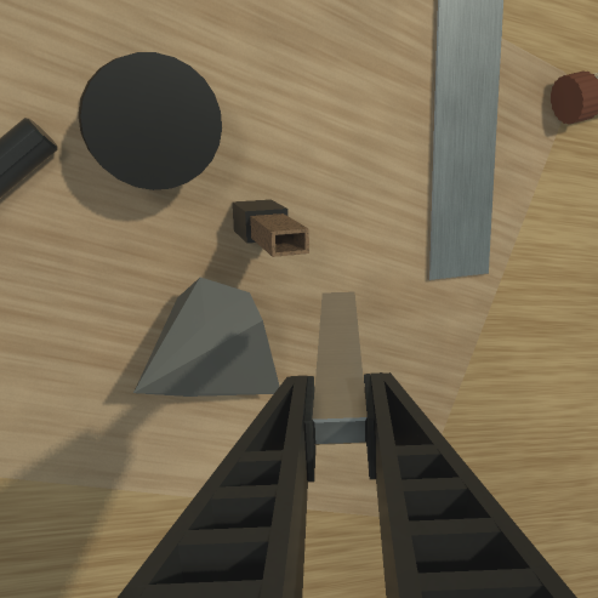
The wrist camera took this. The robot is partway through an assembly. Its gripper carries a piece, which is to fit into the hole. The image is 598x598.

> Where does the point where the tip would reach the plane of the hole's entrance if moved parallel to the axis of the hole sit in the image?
(296, 265)
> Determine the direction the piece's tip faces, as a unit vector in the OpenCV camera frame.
[-0.03, -0.25, 0.97]
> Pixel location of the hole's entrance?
(290, 242)
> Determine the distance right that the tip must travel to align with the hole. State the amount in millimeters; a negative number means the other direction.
-2.0
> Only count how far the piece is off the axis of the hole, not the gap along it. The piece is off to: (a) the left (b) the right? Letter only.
b
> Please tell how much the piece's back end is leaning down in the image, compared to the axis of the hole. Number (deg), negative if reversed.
0
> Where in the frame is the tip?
(338, 300)
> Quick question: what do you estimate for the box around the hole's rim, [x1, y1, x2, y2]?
[275, 232, 305, 252]
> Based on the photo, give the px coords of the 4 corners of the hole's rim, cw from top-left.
(275, 235), (305, 232), (305, 250), (276, 252)
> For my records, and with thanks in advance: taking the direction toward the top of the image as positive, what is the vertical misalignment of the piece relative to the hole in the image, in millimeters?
-8.8 mm
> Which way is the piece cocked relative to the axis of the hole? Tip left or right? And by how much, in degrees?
20 degrees right
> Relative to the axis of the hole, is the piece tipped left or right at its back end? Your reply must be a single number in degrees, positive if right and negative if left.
-20
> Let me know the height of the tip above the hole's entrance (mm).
46.5
